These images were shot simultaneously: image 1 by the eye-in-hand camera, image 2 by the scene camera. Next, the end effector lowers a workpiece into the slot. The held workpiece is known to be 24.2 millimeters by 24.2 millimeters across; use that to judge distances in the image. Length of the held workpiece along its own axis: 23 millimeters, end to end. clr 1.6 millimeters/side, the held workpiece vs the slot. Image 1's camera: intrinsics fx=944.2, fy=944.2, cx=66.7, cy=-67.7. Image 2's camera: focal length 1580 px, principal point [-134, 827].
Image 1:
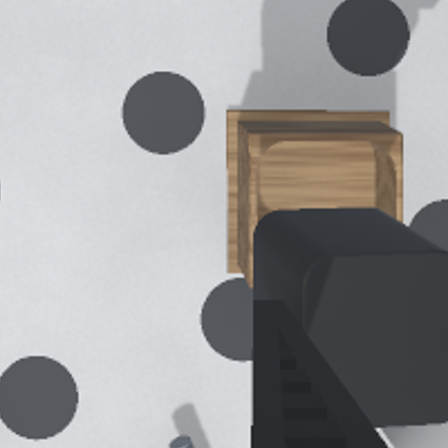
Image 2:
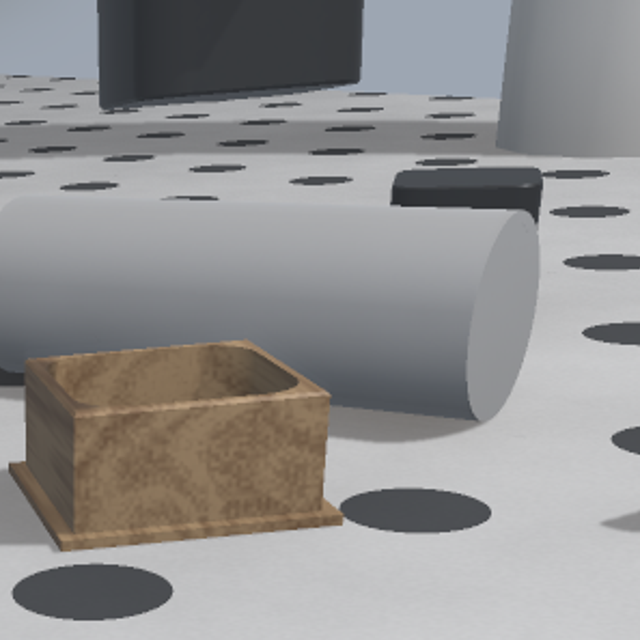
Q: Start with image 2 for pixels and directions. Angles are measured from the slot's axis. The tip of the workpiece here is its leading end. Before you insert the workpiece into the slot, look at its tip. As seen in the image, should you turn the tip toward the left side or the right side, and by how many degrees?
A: The left side, 2.0 degrees
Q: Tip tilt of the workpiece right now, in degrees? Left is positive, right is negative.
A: -2.0°
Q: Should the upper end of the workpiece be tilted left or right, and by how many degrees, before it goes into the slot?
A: Right, 2.0 degrees
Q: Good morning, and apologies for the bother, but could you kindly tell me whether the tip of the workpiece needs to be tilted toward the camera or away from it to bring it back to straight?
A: Away
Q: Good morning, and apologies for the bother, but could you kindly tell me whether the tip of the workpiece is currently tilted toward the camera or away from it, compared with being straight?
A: Toward
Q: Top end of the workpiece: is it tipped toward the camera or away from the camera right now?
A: away
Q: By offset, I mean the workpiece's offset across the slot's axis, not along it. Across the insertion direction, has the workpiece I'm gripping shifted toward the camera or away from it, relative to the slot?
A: It has shifted toward the camera.
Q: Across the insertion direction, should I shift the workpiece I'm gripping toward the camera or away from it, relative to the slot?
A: I should shift it away from the camera.
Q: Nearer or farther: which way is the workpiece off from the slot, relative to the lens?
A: Nearer
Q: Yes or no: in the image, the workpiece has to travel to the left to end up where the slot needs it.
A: Yes
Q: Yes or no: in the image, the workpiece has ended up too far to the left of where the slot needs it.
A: No
